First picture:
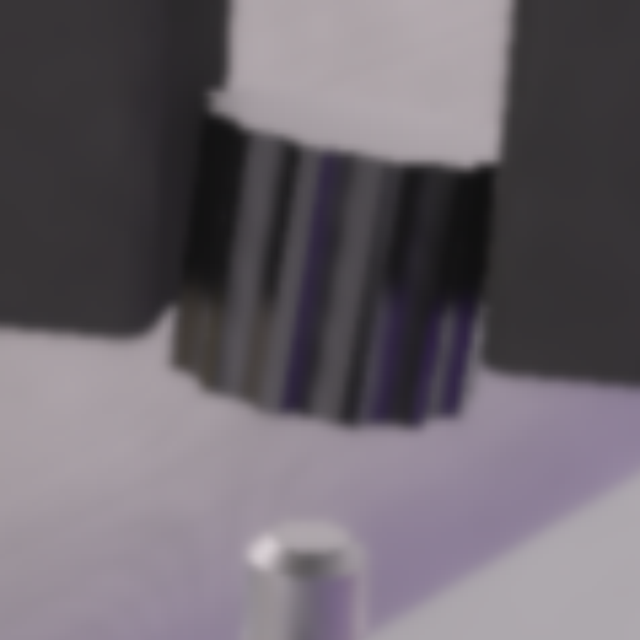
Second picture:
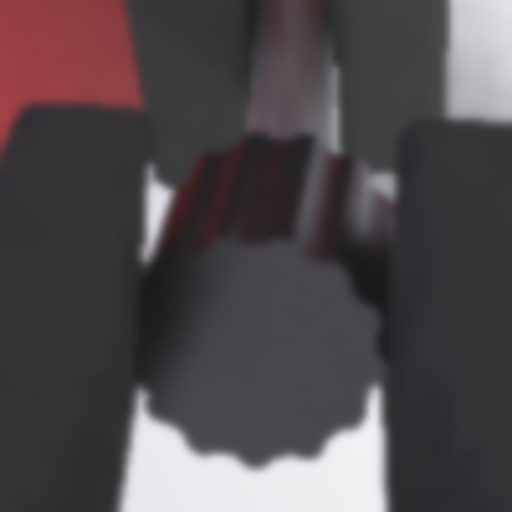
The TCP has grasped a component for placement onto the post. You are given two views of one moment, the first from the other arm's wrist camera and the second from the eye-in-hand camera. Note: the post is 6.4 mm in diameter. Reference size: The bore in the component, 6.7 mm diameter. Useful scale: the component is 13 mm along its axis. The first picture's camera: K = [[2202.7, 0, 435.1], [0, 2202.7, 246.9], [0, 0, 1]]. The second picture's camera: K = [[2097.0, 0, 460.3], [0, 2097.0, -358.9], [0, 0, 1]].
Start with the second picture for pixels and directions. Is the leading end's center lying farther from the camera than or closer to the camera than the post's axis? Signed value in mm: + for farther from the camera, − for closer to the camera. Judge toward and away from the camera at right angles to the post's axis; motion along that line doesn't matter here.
-2
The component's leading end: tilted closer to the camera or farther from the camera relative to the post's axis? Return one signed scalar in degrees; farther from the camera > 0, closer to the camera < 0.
-1
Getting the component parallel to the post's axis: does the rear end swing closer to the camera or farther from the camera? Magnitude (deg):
Closer, 1°
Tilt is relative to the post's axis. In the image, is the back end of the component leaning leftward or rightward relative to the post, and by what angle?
Leftward, 6°
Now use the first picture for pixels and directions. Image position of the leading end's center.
(320, 376)
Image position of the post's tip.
(309, 535)
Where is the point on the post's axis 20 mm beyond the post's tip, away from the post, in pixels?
(332, 165)
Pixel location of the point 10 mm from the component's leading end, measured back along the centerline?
(352, 185)
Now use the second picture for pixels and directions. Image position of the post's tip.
(288, 195)
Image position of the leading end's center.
(282, 238)
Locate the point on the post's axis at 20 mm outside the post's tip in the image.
(281, 357)
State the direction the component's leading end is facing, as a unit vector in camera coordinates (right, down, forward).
[0.04, -0.25, 0.97]
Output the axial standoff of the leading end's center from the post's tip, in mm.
9 mm
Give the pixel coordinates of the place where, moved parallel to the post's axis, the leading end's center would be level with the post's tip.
(285, 168)
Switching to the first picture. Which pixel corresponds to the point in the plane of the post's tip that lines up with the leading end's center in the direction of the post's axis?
(309, 550)
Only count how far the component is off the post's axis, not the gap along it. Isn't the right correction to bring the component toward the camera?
No
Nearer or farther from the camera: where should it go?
farther
